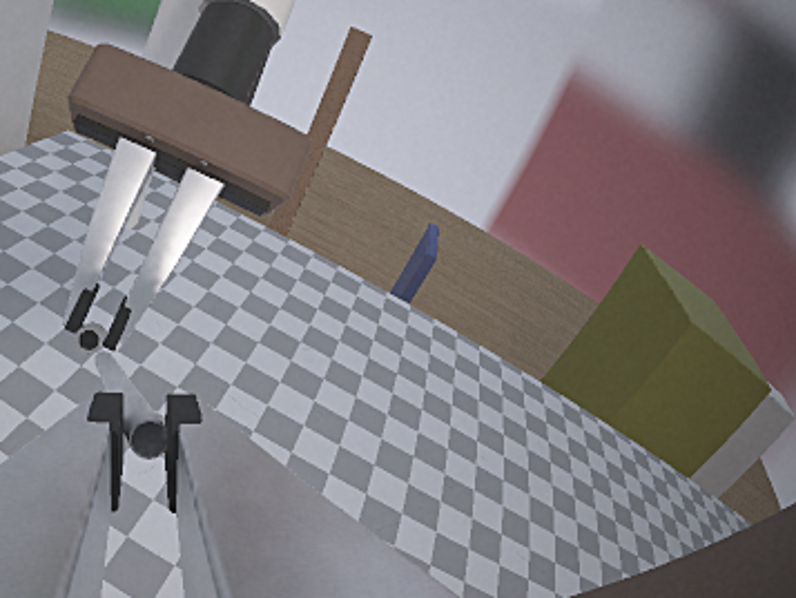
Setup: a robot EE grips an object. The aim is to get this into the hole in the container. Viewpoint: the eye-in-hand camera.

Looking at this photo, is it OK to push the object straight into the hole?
Not yet. Swing the object's rear end 5 degrees left and 3 degrees up in the image, pivoting on its tip. Shift the object 8.6 mm left and 10.0 mm up in the image. Then push it straight in.
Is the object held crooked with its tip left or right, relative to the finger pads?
left
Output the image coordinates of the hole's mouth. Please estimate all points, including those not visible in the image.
(88, 340)
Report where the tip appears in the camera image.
(103, 360)
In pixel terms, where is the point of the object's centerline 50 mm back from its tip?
(111, 374)
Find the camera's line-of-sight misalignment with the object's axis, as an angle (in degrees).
8 degrees
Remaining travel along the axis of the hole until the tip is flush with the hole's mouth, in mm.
Unclear when looking along the axis: roughly 6 to 38 mm. A look from the side would settle it.
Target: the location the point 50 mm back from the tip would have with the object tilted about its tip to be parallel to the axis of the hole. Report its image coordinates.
(101, 367)
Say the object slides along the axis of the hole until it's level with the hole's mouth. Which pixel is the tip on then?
(104, 358)
